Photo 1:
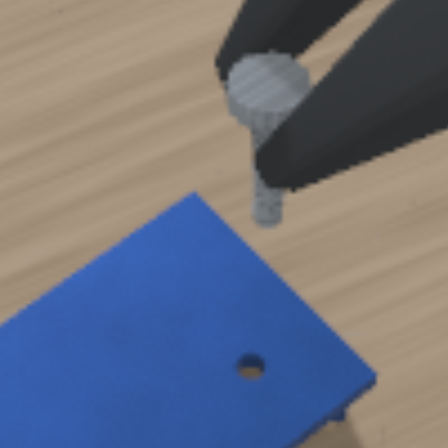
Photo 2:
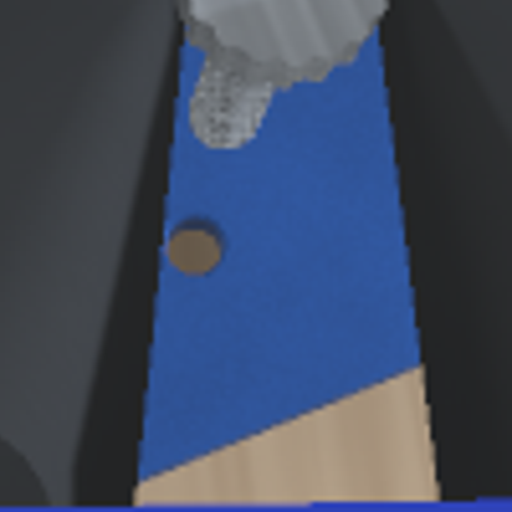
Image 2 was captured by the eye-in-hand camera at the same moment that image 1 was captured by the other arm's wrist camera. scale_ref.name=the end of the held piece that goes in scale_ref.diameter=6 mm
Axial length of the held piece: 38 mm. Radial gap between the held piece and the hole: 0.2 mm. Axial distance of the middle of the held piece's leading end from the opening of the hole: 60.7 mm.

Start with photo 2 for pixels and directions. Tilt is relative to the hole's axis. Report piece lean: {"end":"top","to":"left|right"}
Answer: {"end":"top","to":"right"}
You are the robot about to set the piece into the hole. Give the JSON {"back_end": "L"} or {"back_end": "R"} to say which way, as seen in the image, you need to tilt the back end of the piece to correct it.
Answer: {"back_end": "L"}
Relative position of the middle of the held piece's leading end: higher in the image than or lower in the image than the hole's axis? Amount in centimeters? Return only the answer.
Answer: lower, 0.2 cm
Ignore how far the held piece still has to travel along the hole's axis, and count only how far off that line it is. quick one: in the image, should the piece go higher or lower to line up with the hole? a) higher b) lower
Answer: a
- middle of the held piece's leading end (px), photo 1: [267, 216]
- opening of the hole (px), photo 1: [251, 366]
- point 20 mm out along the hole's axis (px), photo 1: [252, 324]
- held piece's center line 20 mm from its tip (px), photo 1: [268, 149]
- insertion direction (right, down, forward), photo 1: [0.03, 0.43, 0.90]
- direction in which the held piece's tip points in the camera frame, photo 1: [0.05, 0.48, 0.88]
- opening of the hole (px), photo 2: [194, 245]
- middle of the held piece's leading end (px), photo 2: [223, 116]
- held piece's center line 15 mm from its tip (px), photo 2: [244, 62]
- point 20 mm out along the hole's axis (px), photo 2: [201, 203]
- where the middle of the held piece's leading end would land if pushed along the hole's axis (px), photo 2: [194, 265]
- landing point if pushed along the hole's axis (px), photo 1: [260, 363]
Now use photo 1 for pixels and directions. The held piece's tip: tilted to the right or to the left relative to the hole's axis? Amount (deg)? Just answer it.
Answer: right, 1.1 degrees
